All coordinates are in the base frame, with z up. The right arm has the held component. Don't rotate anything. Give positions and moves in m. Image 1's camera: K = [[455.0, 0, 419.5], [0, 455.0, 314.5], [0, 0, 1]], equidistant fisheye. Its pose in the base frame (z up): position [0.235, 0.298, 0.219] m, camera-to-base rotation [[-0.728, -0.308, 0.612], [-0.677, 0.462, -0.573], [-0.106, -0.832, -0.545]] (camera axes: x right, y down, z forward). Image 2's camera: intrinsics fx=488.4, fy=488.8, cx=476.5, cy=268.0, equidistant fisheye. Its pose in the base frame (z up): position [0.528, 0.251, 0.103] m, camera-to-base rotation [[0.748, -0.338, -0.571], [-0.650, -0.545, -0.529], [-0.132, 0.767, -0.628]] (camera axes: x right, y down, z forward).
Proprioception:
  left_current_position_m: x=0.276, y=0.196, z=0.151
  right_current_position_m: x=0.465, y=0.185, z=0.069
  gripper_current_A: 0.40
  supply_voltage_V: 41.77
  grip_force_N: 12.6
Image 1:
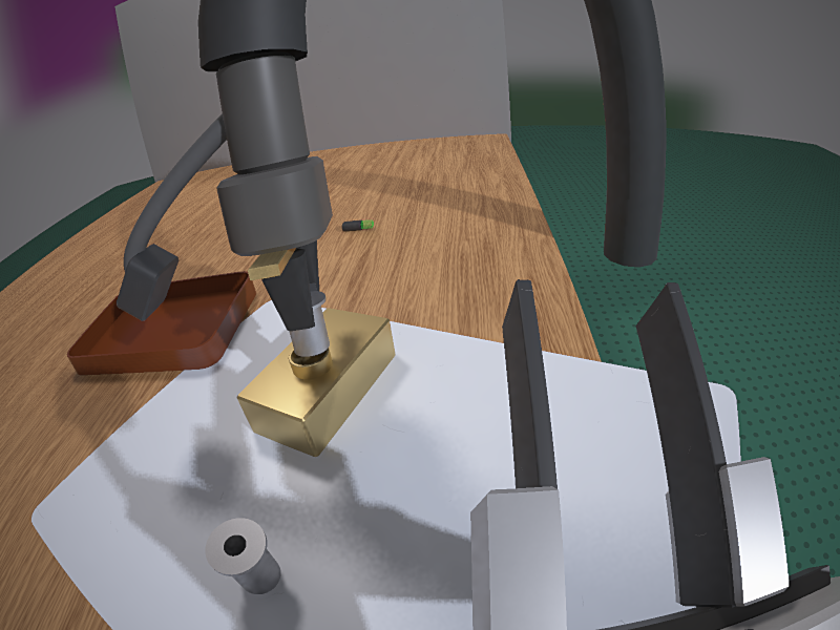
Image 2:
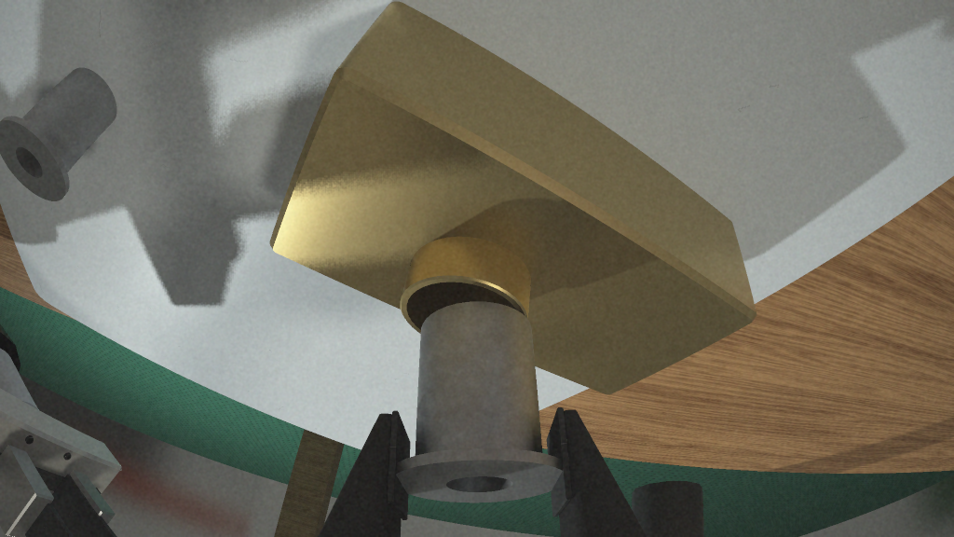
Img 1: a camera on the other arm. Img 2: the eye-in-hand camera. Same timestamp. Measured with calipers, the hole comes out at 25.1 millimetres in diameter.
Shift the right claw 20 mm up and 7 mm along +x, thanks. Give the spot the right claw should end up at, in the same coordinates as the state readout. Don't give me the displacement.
x=0.472, y=0.185, z=0.089
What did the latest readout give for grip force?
12.6 N
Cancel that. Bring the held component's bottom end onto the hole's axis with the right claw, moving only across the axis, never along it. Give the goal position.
x=0.464, y=0.189, z=0.069
